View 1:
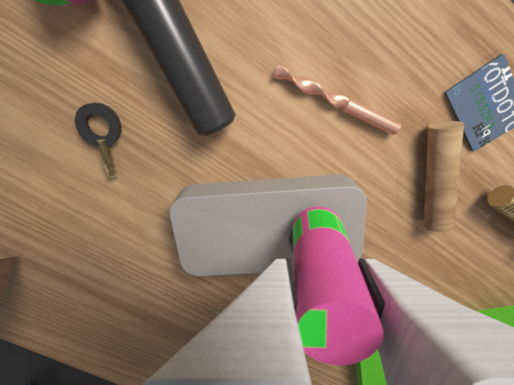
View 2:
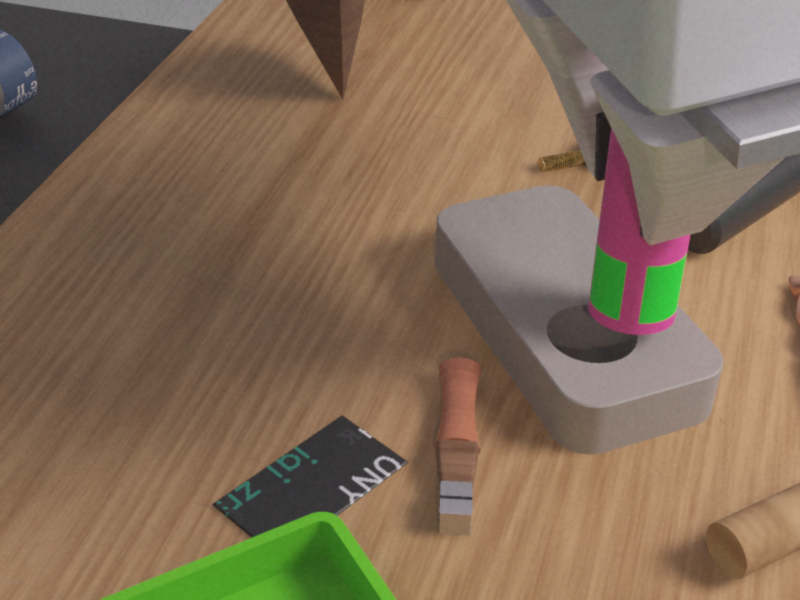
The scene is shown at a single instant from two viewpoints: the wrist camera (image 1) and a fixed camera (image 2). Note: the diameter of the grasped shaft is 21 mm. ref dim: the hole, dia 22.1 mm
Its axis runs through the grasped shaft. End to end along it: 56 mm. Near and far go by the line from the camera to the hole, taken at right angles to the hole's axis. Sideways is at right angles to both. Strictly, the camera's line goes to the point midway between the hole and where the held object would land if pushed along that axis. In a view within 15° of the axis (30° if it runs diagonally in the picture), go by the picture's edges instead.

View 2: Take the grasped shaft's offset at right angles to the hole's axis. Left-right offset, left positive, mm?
-8.5 mm
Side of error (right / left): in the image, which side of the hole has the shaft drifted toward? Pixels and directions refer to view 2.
Right
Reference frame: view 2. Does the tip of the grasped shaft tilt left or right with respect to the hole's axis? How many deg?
Right, 0.8°
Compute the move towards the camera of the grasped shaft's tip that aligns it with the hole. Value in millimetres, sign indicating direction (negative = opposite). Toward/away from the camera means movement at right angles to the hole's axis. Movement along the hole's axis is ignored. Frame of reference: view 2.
4.6
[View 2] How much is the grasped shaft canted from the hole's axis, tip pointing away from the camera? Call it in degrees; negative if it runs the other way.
-6.4
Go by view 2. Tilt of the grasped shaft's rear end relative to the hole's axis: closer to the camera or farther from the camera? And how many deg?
Farther, 6.4°
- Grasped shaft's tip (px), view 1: x=317, y=228
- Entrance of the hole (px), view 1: x=312, y=240
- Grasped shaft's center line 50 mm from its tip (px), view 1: x=335, y=317
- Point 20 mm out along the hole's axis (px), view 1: x=321, y=268
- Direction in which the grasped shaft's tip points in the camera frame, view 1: [0.10, -0.36, 0.93]
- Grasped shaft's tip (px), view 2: x=631, y=310
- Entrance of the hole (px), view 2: x=592, y=333
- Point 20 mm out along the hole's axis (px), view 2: x=601, y=267
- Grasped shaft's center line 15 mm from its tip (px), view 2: x=639, y=257
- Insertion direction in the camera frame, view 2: [-0.02, 0.78, 0.62]
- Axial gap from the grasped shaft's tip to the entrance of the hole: 5.2 mm
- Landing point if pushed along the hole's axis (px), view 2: x=628, y=327
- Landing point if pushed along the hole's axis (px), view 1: x=314, y=222
